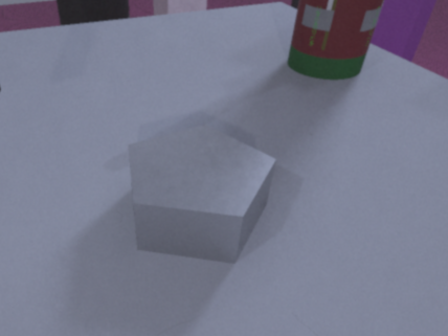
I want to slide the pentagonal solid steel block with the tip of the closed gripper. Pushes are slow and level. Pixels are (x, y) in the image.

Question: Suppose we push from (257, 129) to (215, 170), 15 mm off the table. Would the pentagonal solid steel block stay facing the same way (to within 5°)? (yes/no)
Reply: yes
